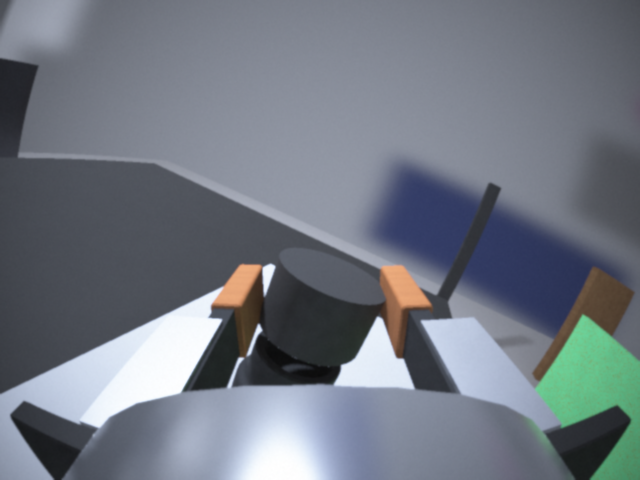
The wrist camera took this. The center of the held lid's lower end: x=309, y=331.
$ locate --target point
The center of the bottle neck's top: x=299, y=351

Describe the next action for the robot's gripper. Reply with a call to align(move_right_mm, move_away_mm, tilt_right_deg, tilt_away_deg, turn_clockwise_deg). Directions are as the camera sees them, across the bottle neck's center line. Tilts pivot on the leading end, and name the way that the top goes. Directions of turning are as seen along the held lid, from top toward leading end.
align(-0.2, 0.1, 0, 0, 0)

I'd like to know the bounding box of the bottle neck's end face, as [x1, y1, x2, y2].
[257, 325, 340, 382]

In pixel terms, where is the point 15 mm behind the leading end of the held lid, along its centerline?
x=322, y=300

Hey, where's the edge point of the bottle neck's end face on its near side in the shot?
x=288, y=376

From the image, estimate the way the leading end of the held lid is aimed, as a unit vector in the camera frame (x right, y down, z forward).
[-0.35, 0.90, 0.24]

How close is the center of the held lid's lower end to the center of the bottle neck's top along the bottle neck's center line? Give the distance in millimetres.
11.5 mm

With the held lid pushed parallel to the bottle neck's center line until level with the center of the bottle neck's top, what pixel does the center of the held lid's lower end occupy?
x=300, y=352

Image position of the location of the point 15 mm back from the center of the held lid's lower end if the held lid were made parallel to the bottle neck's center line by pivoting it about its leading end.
x=323, y=300
